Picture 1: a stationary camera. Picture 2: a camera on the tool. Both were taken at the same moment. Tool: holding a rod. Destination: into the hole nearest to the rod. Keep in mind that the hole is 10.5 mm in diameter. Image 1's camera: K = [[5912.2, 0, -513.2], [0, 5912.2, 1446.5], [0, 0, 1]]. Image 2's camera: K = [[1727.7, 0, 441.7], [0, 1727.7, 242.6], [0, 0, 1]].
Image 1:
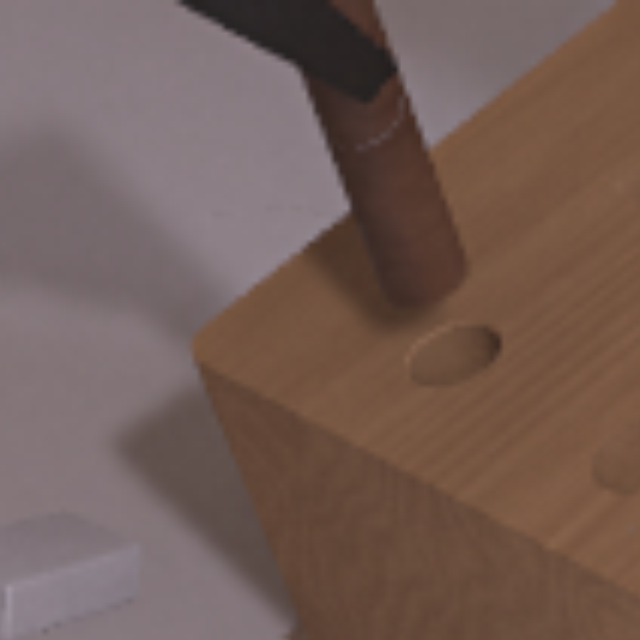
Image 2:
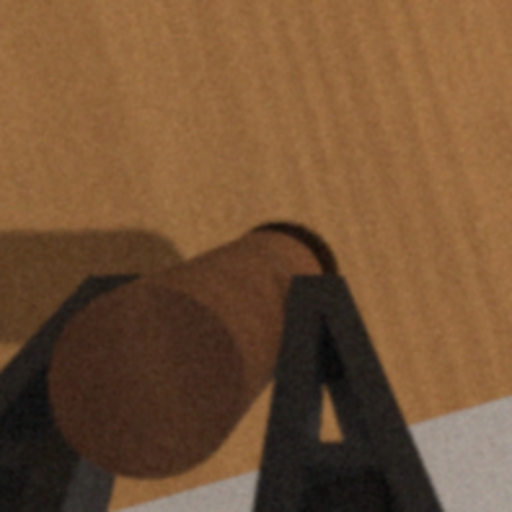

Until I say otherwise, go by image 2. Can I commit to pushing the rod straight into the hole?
Yes. It's lined up and straight, so slide it straight in.
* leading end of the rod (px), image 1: [425, 278]
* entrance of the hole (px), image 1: [453, 353]
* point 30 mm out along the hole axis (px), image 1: [374, 139]
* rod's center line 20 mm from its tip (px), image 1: [372, 133]
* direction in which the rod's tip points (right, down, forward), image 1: [0.39, 0.64, 0.66]
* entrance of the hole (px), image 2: [278, 280]
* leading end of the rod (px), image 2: [265, 290]
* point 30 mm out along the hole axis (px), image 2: [238, 311]
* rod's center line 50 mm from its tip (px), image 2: [171, 363]
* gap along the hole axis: 11 mm
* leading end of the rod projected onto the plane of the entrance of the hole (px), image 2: [278, 280]
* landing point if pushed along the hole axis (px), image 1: [453, 353]
